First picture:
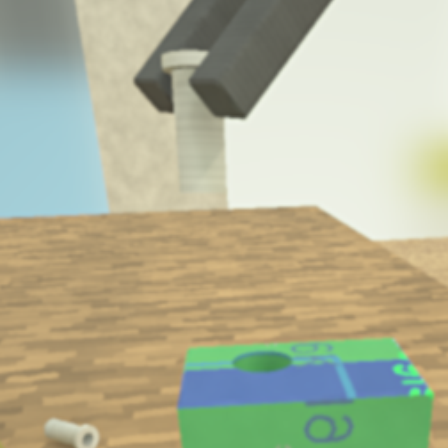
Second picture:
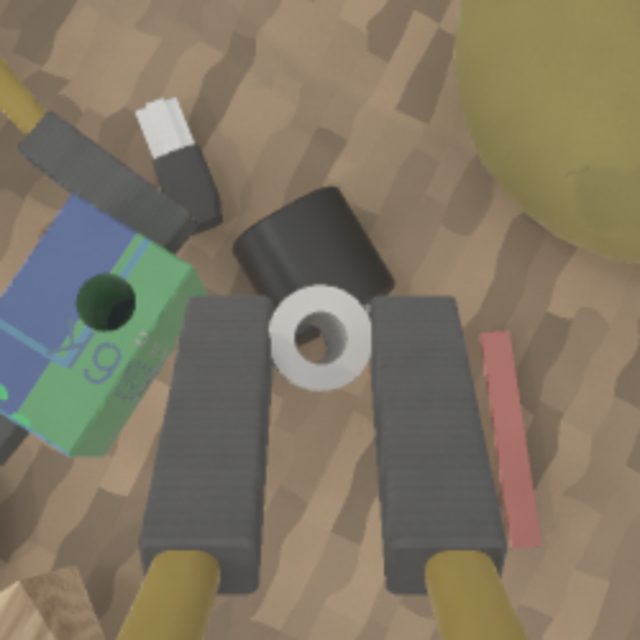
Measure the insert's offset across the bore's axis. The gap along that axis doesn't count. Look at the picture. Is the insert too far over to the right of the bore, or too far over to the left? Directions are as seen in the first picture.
left
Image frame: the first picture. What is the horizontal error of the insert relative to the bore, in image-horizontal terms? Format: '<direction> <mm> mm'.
left 8.2 mm
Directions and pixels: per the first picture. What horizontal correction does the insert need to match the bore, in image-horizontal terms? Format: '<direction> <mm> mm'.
right 8.2 mm
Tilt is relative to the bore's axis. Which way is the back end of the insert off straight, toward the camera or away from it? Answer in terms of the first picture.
Away from the camera, by 5.6°.
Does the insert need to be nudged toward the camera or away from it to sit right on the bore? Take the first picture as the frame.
Toward it
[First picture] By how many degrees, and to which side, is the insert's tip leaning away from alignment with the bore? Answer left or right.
2.0 degrees, left
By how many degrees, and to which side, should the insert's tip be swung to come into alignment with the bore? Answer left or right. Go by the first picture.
2.0 degrees, right
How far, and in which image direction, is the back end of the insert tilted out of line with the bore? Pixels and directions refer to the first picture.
2.0° to the right
